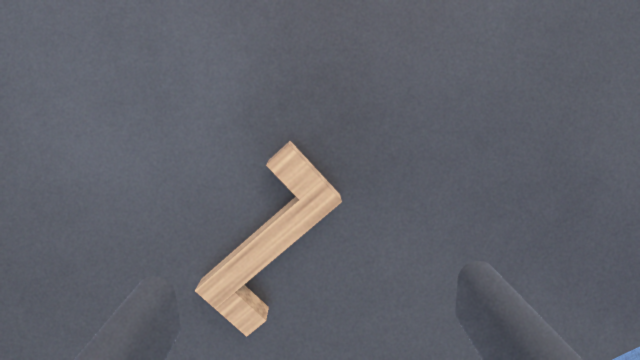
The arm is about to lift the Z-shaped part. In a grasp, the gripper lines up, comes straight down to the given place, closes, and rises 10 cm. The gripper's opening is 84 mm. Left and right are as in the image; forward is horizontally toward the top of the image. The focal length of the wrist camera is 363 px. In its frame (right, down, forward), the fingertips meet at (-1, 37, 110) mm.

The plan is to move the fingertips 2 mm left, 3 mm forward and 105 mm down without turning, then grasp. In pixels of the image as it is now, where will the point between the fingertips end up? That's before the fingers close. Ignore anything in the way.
(310, 190)

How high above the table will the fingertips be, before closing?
9 mm

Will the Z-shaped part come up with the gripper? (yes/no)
yes

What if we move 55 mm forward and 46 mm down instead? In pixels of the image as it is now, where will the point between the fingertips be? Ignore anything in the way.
(315, 106)

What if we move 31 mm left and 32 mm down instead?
(236, 254)

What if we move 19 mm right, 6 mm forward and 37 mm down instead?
(364, 233)

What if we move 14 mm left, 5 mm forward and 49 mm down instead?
(282, 224)

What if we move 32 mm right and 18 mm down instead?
(407, 270)
